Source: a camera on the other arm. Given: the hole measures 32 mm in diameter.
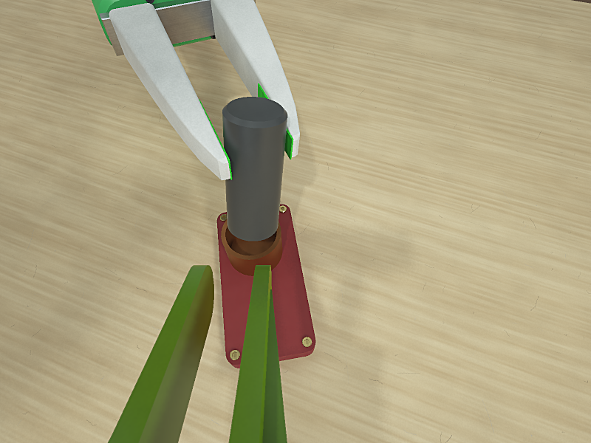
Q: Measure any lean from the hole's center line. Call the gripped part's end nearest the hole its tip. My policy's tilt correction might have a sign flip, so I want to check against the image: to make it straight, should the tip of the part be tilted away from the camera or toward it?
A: The tip should be tilted away from the camera.
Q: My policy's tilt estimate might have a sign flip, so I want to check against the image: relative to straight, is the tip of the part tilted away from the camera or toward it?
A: The tip is tilted toward the camera.
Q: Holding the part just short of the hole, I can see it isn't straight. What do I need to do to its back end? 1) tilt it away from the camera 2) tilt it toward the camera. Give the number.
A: 2
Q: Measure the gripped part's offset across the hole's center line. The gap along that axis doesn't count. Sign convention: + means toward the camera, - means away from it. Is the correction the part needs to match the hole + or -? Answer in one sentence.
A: The correction is -.
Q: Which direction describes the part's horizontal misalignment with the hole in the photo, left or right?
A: Right
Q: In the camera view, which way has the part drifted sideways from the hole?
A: To the right
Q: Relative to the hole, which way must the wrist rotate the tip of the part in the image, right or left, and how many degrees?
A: Right, 9.8 degrees
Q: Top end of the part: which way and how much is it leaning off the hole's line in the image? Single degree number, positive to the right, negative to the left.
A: 9.8°
